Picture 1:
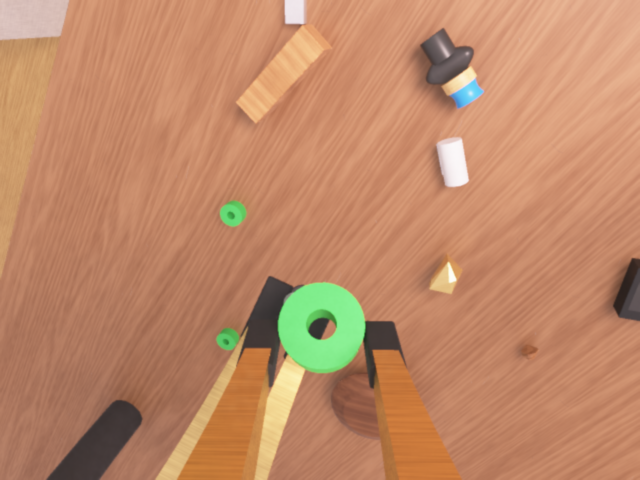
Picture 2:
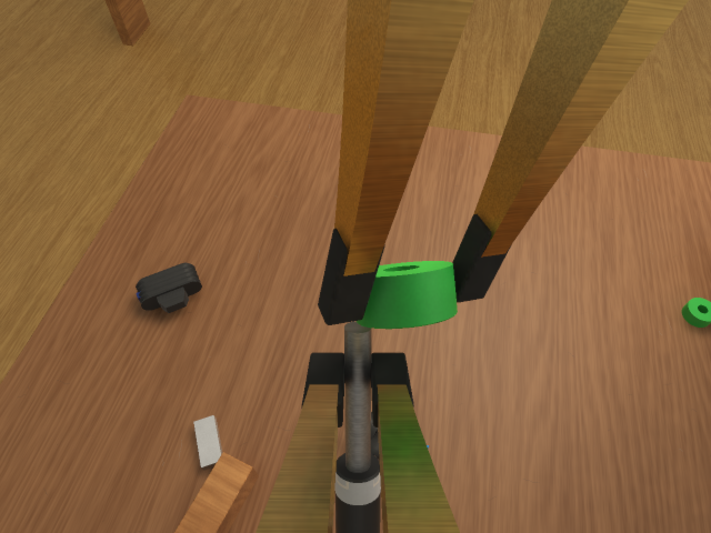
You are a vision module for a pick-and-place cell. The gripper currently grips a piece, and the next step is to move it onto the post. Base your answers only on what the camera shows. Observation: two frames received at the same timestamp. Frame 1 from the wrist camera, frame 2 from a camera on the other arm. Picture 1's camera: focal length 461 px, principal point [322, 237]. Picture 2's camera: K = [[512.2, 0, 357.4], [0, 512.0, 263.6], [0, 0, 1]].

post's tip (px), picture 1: [294, 303]
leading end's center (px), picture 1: [322, 331]
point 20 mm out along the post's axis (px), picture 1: [289, 305]
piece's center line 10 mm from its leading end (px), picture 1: [321, 325]
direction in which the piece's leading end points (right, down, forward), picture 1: [0.02, 0.37, 0.93]
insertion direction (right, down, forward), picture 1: [0.02, 0.12, 0.99]
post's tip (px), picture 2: [357, 327]
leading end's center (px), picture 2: [406, 316]
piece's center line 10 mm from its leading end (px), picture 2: [402, 277]
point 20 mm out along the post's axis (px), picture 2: [357, 255]
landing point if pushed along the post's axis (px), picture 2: [405, 334]
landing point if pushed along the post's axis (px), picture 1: [322, 330]

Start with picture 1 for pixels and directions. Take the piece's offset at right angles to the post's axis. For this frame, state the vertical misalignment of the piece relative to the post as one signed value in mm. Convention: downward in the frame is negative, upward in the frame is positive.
-8.9 mm

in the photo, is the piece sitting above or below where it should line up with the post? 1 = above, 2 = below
2

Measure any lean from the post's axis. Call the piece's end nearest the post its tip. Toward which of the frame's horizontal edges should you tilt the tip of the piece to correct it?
Toward the top edge

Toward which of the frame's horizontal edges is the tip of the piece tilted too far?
Toward the bottom edge

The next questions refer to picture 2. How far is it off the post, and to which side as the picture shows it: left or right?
12.5 mm to the right
